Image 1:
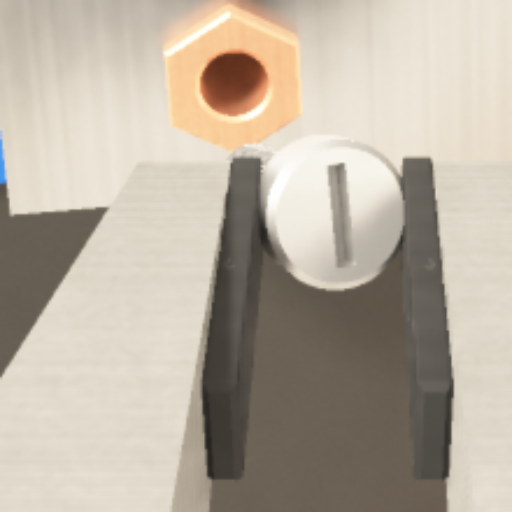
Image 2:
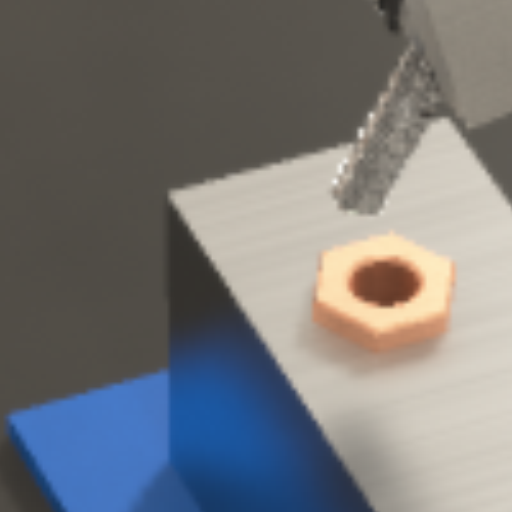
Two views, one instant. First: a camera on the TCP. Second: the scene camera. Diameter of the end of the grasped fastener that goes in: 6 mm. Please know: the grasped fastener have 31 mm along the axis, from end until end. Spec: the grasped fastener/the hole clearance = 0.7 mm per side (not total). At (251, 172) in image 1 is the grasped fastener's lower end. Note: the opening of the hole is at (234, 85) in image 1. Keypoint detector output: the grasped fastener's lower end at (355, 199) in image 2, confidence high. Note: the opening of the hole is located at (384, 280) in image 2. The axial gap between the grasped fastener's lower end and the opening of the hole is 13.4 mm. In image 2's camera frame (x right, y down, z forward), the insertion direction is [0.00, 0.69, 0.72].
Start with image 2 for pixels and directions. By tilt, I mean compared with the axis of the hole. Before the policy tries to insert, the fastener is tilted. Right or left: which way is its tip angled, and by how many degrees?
Left, 21 degrees
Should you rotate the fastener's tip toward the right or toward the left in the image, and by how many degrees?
Toward the right, 21°
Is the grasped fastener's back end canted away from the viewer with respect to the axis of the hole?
no
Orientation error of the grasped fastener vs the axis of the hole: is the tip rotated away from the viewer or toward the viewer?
away
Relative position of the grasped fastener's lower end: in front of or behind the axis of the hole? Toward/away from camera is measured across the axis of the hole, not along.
in front
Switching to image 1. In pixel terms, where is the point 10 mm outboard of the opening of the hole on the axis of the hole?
(237, 121)
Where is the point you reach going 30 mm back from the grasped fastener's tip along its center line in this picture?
(338, 213)
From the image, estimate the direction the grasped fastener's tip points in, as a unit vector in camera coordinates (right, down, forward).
[-0.29, 0.06, 0.95]
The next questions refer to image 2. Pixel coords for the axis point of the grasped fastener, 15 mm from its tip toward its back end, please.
(410, 100)
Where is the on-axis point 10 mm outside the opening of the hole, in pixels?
(386, 208)
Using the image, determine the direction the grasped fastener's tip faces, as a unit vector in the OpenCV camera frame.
[-0.36, 0.60, 0.71]
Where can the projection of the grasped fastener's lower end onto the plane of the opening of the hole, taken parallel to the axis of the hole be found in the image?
(353, 296)
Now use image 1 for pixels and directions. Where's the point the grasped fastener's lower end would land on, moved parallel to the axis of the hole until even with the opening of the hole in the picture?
(245, 120)
